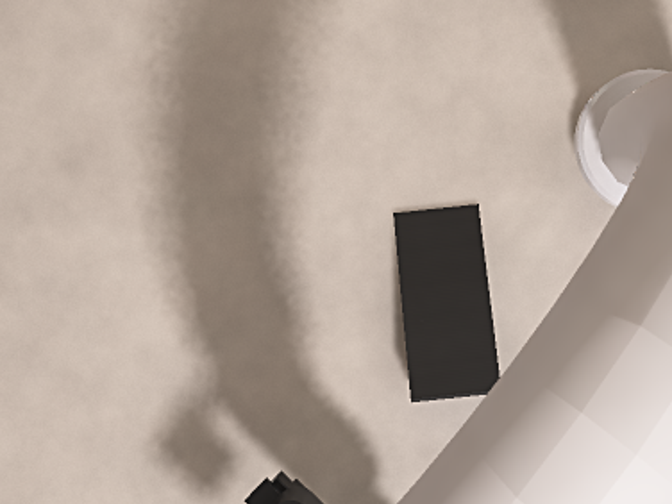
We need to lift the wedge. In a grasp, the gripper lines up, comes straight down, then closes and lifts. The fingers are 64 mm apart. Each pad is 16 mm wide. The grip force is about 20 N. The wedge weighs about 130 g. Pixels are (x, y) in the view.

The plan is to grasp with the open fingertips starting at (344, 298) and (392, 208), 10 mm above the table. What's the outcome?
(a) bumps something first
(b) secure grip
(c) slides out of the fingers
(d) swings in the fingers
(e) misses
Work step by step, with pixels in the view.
Way in: clear.
Between the pads: nothing. They close 3 mm short of it.
Answer: e
